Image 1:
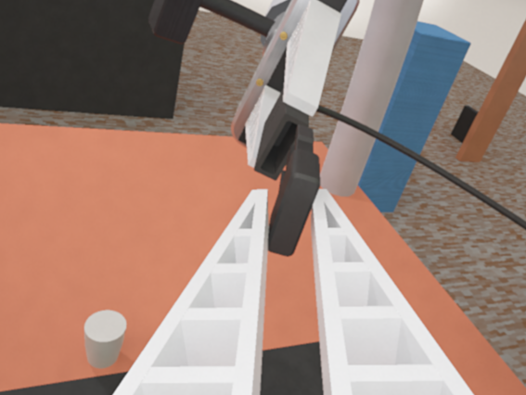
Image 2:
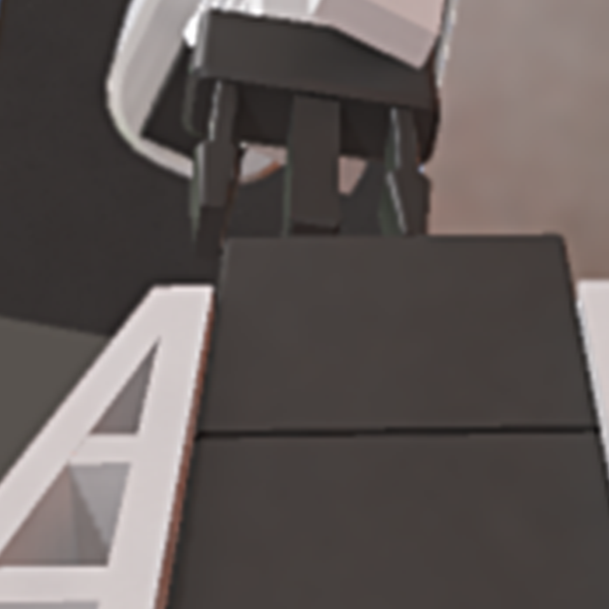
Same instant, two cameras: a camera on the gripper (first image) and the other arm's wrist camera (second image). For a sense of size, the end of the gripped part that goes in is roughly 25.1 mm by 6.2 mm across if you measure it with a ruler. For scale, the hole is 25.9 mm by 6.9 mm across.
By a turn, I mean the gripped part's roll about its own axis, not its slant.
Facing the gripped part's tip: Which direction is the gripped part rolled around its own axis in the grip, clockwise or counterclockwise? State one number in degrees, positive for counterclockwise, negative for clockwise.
18
